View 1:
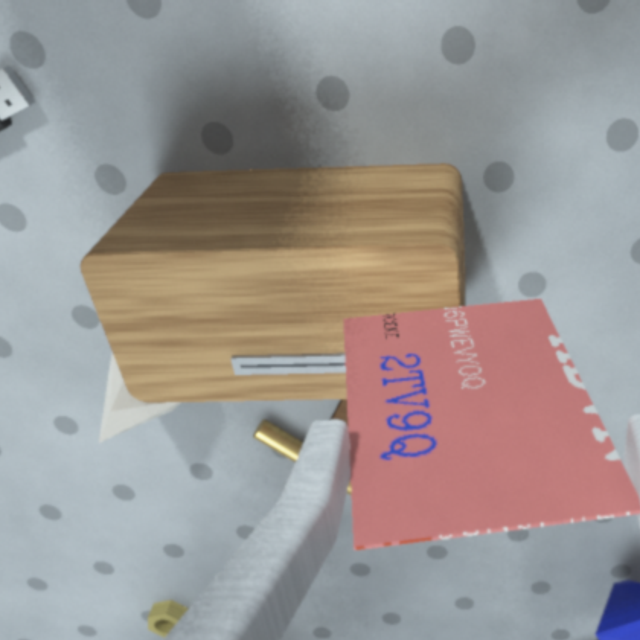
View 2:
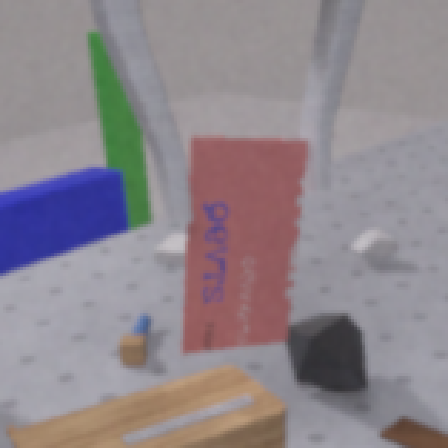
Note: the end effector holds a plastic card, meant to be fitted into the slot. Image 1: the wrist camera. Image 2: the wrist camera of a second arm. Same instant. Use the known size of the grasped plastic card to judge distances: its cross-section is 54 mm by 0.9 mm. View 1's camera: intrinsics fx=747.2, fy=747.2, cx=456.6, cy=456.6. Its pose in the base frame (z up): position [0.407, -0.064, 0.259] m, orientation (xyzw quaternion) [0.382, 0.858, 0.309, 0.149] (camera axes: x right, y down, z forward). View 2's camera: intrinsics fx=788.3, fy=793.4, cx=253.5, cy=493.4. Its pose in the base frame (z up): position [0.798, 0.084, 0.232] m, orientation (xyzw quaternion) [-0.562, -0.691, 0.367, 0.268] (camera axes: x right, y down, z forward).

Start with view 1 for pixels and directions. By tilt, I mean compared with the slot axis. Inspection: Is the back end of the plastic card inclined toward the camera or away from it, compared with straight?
The back end is inclined 3.3° toward the camera.
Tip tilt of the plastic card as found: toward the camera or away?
As found, the tip is tilted 3.3° away from the camera.
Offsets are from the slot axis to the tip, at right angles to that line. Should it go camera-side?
No.
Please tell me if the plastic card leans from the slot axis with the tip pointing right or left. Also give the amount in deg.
8.7° left
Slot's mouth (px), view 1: x=328, y=364
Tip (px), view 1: x=443, y=309
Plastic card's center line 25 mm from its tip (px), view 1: x=456, y=357
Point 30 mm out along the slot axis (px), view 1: x=311, y=424
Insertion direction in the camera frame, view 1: [0.02, -0.64, 0.76]
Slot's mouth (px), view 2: x=189, y=418
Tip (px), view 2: x=236, y=347
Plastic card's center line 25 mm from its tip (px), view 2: x=240, y=292
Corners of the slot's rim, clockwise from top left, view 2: x=131, y=436, x=242, y=399, x=244, y=400, x=132, y=437
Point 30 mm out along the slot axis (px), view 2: x=182, y=351
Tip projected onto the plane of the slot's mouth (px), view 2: x=237, y=371
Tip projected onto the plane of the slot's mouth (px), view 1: x=444, y=289
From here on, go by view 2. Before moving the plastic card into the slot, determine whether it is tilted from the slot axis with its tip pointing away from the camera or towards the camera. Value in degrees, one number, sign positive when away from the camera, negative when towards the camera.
-4.9
